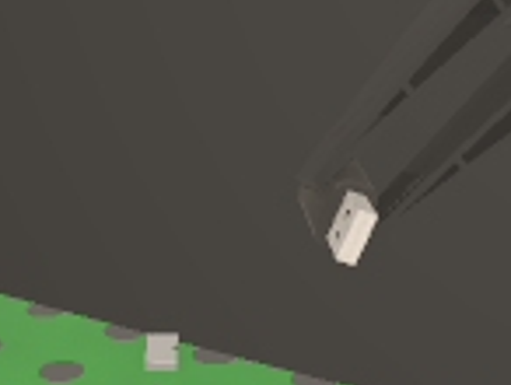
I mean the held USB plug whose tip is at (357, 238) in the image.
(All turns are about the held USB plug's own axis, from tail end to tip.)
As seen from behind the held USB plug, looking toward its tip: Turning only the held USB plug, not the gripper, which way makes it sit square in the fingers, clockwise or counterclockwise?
counterclockwise
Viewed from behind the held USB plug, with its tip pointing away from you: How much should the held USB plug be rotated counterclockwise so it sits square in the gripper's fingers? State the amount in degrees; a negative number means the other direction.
29
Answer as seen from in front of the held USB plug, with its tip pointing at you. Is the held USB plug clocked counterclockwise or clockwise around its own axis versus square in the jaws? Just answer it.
counterclockwise
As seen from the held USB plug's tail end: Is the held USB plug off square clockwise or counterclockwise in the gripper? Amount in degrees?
clockwise, 29°
